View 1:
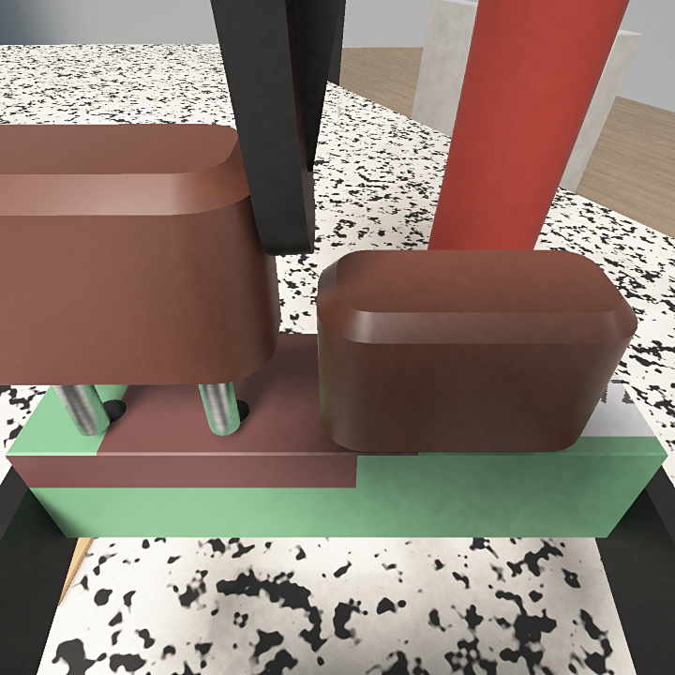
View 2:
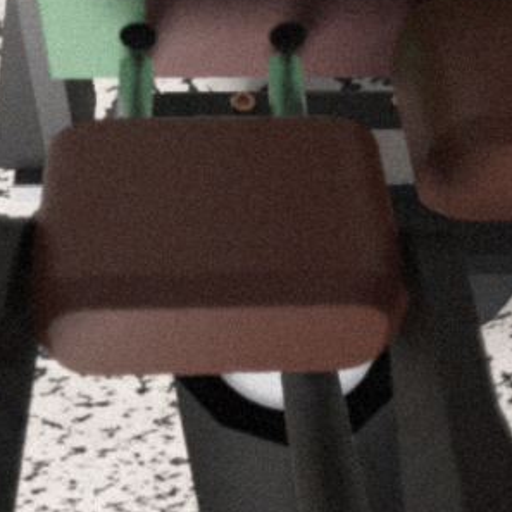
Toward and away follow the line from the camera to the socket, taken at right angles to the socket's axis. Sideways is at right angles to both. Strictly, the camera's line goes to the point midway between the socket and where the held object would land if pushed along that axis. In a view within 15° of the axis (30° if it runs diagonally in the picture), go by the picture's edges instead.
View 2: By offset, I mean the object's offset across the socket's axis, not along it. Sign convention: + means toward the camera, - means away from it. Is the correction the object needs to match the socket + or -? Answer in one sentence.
The correction is +.
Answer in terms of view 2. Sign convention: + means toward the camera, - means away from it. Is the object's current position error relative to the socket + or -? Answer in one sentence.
The error is -.
